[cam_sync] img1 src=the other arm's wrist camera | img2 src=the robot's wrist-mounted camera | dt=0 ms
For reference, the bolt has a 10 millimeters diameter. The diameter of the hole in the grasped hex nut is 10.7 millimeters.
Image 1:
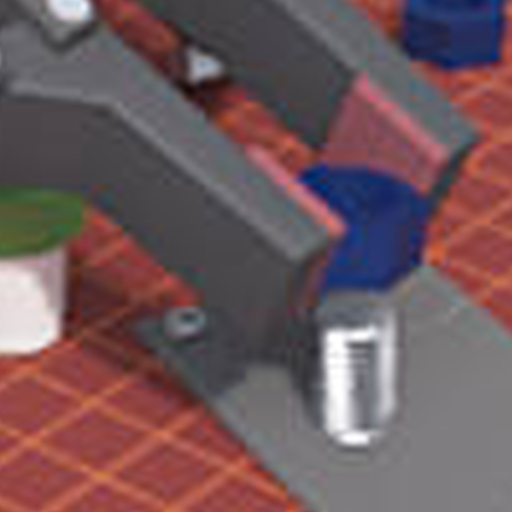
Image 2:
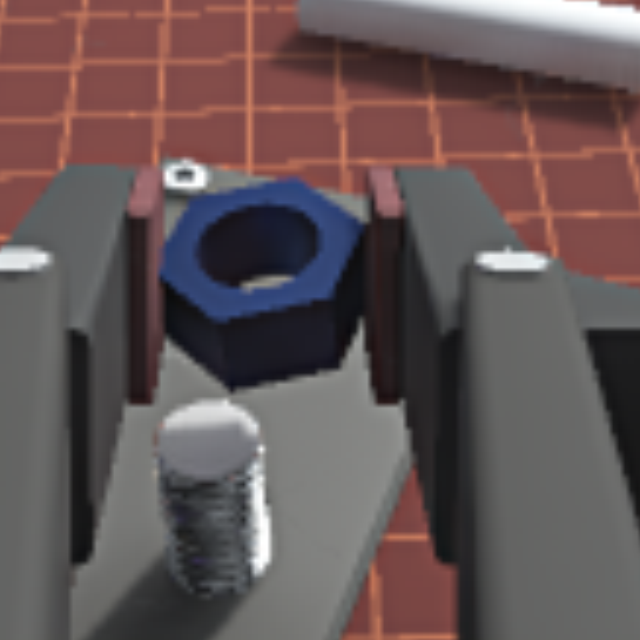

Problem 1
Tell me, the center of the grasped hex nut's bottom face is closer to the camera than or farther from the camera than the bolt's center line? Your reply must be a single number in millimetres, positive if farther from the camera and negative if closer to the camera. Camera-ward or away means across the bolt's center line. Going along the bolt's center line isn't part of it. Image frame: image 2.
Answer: 2.7
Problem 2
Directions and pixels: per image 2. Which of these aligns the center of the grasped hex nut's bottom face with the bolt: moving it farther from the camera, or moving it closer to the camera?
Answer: Closer
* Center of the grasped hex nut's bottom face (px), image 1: [346, 261]
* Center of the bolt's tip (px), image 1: [355, 312]
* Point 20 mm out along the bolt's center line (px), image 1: [359, 168]
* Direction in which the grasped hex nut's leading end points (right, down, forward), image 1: [-0.09, 0.81, 0.59]
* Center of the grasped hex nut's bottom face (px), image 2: [271, 318]
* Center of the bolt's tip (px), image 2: [207, 439]
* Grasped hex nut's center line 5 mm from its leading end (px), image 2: [263, 276]
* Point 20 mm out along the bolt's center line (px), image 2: [192, 270]
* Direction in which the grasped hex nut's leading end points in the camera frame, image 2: [0.13, 0.80, 0.58]
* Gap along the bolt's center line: 11.4 mm
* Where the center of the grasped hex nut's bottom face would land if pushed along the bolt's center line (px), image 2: [276, 410]
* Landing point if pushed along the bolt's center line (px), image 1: [344, 342]
